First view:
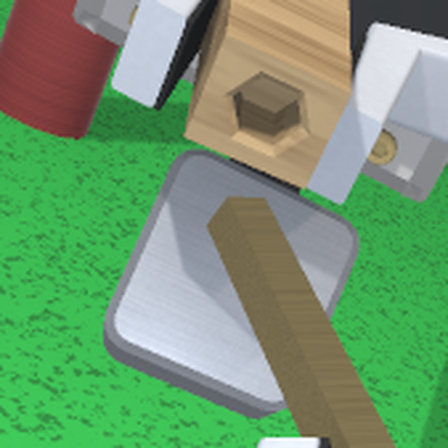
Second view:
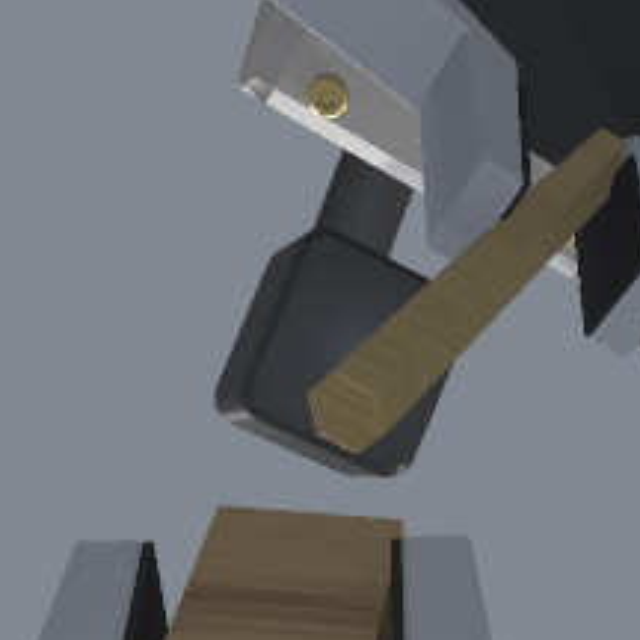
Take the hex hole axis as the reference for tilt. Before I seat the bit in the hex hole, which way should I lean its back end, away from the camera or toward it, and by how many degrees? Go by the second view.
Toward the camera, by 2 degrees.
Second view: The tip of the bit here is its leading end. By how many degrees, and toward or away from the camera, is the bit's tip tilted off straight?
2 degrees, toward the camera.
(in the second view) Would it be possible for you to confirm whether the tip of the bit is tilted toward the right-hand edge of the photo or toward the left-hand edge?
It is tilted toward the left-hand edge.
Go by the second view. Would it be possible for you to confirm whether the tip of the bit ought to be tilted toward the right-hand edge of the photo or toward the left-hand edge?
It ought to be tilted toward the right-hand edge.
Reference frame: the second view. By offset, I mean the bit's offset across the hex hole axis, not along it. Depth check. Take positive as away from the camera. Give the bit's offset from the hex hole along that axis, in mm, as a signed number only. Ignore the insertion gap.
-4
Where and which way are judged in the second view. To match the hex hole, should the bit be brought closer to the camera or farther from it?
Farther
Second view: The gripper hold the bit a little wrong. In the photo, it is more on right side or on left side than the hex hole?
Left side
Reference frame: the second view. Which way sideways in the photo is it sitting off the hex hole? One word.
left
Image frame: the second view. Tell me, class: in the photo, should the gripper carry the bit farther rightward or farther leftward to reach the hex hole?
It should carry it farther rightward.
